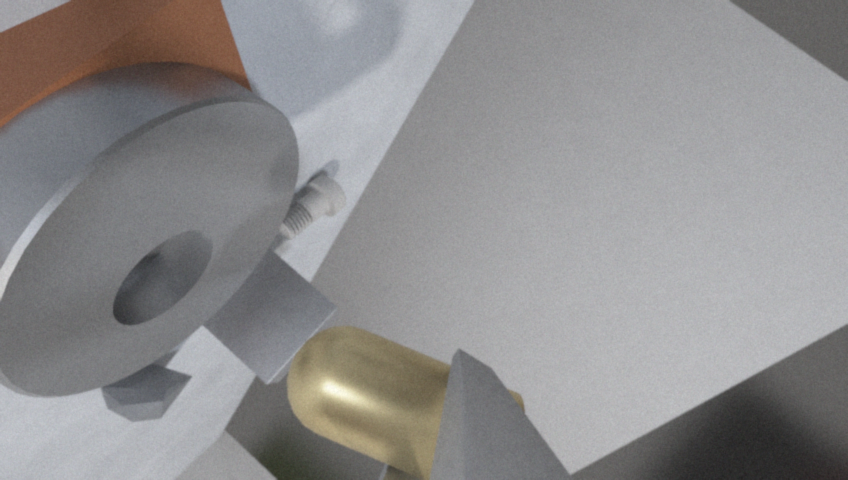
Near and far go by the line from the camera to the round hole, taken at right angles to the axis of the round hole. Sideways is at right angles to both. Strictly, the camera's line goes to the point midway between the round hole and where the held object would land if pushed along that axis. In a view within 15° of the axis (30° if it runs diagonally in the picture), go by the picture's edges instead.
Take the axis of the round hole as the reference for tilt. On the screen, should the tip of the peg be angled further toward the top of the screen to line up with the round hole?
Yes

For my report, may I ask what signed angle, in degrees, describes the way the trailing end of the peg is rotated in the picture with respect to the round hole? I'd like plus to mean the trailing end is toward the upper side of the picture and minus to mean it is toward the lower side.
+9°

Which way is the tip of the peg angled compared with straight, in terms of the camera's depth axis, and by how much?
Away from the camera, 6°

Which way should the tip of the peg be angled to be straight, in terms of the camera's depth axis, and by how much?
Toward the camera, 6°
